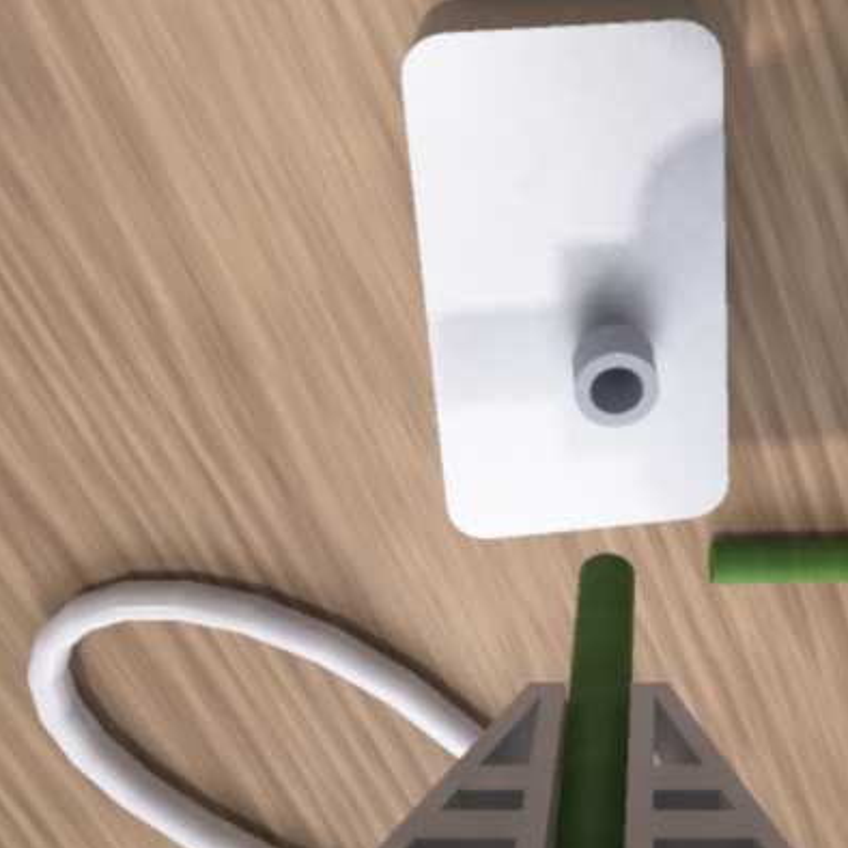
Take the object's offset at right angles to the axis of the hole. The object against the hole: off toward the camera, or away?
away
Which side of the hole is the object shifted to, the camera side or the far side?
The far side, 7.1 mm.
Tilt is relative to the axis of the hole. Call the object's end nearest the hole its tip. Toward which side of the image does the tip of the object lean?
Right
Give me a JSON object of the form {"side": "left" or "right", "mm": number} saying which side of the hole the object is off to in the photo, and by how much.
{"side": "left", "mm": 3.0}
